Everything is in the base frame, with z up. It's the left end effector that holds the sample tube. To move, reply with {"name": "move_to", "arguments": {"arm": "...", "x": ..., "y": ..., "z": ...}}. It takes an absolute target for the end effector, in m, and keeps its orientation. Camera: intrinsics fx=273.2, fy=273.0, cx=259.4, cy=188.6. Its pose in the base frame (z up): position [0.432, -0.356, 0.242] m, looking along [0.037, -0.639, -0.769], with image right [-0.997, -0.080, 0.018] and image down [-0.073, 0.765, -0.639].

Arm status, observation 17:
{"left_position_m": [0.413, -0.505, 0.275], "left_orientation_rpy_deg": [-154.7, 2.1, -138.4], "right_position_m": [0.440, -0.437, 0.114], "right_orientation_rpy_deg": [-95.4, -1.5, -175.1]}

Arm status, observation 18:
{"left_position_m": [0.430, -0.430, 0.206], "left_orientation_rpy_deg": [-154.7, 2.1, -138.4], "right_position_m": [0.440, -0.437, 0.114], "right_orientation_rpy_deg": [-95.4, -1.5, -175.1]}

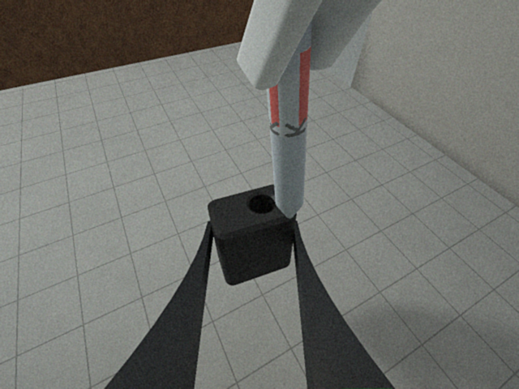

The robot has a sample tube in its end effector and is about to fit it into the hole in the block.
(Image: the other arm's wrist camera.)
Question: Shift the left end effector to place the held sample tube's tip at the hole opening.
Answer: {"name": "move_to", "arguments": {"arm": "left", "x": 0.443, "y": -0.439, "z": 0.202}}
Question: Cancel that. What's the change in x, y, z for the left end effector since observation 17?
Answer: [0.017, 0.075, -0.069]
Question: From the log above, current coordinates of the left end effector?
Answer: [0.430, -0.430, 0.206]
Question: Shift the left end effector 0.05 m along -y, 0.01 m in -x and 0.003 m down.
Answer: {"name": "move_to", "arguments": {"arm": "left", "x": 0.420, "y": -0.480, "z": 0.203}}
